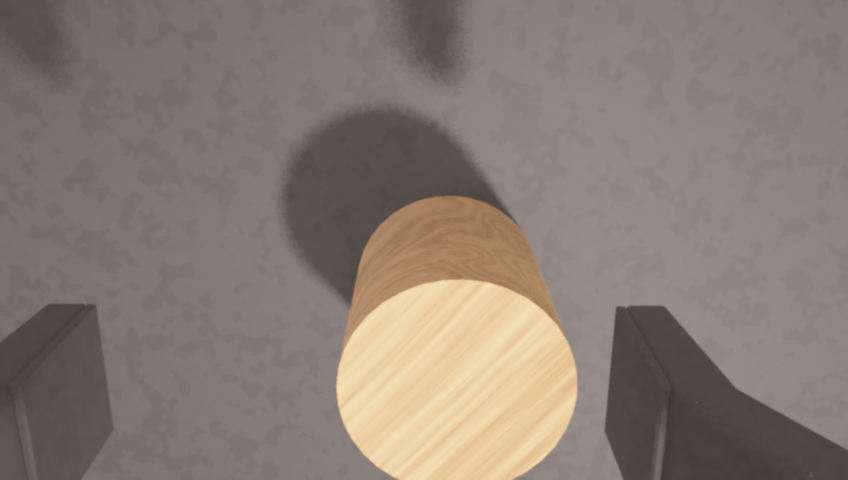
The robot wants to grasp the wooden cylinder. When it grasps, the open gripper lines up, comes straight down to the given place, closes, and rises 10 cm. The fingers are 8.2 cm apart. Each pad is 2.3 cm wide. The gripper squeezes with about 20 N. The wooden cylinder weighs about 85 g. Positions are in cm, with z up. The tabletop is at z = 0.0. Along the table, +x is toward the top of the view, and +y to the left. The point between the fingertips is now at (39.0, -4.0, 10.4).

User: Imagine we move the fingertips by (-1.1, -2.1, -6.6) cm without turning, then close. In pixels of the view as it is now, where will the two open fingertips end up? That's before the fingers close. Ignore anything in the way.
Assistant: (296, 278) and (631, 279)

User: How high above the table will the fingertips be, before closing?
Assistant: 3.8 cm

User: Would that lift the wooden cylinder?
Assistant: Yes

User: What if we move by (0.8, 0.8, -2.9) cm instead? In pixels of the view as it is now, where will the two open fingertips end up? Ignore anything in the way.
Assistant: (114, 260) and (537, 262)

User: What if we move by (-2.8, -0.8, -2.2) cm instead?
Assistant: (204, 438) and (615, 439)

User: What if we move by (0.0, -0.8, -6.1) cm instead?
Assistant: (237, 242) and (586, 244)

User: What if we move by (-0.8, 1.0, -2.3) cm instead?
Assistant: (105, 347) and (529, 349)

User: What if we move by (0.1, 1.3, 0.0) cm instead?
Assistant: (26, 363) and (531, 364)

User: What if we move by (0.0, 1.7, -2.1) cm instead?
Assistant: (55, 314) and (493, 316)
